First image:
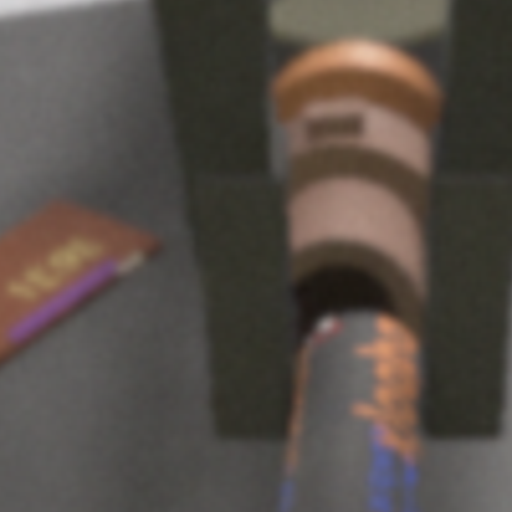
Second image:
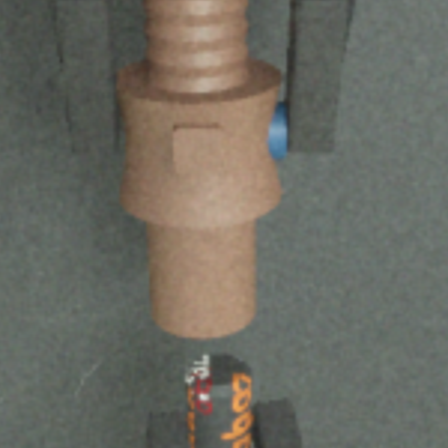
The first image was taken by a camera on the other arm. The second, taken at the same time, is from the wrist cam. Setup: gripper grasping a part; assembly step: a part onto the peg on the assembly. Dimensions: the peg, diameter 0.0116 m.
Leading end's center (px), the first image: (340, 318)
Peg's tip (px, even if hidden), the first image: (361, 363)
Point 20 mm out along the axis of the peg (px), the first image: (366, 286)
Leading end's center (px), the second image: (203, 310)
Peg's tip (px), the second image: (218, 369)
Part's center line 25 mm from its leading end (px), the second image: (199, 172)
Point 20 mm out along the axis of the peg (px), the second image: (218, 268)
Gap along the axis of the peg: 11.9 mm
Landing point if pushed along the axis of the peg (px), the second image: (204, 368)
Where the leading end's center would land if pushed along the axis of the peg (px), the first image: (335, 366)
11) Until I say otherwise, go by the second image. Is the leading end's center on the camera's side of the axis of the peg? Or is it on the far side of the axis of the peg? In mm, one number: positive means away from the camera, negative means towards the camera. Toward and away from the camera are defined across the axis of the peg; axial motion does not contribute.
0.1
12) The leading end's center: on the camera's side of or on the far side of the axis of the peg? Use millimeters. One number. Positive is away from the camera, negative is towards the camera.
0.1
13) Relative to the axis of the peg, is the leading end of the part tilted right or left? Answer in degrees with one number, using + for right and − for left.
1
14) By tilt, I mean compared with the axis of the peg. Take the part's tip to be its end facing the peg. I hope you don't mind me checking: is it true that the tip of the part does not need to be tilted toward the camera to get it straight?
Yes
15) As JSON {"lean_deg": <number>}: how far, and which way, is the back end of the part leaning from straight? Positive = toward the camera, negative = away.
{"lean_deg": -2}
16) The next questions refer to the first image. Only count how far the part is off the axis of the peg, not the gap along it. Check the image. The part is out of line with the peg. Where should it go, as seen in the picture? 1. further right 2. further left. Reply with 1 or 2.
1
